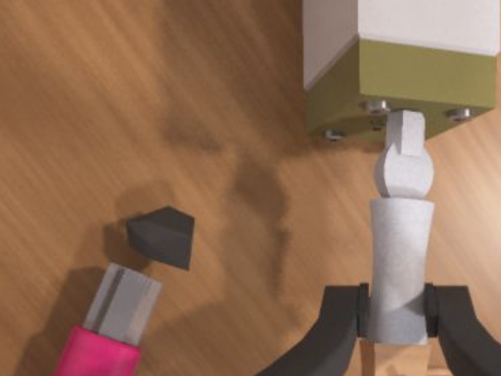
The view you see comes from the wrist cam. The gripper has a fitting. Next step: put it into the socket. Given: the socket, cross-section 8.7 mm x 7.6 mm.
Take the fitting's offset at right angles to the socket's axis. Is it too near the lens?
Yes
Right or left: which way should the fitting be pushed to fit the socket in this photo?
It should be pushed to the left.
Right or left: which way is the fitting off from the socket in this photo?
It's off to the right.
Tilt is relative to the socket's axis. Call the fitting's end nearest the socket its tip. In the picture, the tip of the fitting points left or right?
right
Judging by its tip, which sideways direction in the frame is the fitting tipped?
Right
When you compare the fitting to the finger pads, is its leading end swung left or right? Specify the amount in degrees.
right, 3°
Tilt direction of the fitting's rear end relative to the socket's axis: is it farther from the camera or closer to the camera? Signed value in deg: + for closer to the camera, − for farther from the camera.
1
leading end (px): (406,115)
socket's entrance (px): (387,122)
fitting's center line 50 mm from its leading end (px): (394,354)
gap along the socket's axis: 0.7 mm
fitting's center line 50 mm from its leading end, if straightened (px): (406,354)
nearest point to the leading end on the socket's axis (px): (387,126)
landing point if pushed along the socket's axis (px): (406,111)
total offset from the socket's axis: 10.5 mm
